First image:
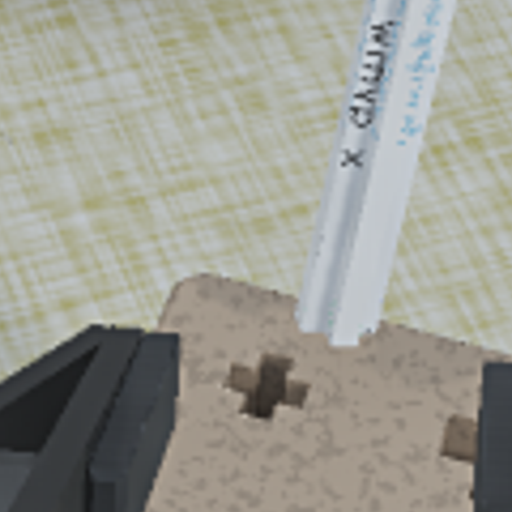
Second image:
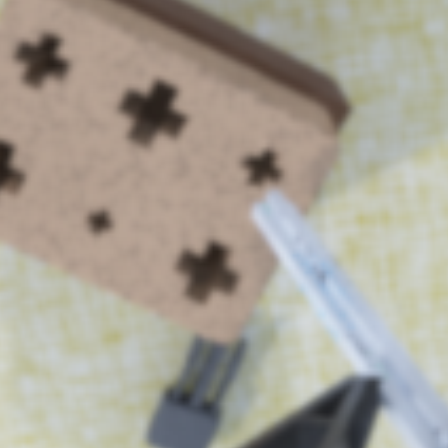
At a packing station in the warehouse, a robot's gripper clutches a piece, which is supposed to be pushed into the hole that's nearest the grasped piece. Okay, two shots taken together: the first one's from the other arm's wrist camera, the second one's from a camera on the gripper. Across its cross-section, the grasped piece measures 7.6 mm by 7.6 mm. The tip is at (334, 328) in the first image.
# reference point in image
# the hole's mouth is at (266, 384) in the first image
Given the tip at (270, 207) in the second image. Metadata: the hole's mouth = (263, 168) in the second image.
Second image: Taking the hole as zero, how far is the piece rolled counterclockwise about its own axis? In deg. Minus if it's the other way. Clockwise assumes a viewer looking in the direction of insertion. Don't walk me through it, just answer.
26
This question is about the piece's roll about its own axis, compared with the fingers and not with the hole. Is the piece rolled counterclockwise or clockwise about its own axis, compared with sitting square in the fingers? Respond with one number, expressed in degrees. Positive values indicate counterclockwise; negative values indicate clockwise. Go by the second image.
-5
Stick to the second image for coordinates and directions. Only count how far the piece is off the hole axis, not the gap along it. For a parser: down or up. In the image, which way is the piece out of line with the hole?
down
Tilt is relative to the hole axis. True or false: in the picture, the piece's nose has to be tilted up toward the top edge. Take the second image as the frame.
False
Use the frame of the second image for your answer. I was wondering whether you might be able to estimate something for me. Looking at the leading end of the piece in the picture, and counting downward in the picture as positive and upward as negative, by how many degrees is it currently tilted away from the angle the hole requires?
-11°
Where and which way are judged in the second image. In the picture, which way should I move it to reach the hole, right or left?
left
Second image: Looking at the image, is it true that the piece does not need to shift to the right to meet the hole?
Yes
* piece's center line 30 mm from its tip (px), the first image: (398, 53)
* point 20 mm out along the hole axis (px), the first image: (281, 250)
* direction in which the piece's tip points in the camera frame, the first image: [-0.19, 0.83, 0.53]
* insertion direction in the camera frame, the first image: [-0.08, 0.62, 0.78]
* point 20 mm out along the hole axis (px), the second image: (263, 193)
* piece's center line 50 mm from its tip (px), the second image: (368, 343)
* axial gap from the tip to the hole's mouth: 6 mm
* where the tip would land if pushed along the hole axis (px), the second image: (269, 200)
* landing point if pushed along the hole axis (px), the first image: (329, 366)
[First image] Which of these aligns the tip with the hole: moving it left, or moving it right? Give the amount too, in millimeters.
left, 6 mm
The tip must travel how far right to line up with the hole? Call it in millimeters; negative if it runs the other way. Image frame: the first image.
-6
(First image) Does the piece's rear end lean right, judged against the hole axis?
yes
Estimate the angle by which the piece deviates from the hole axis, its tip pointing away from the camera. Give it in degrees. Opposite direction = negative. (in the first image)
-19
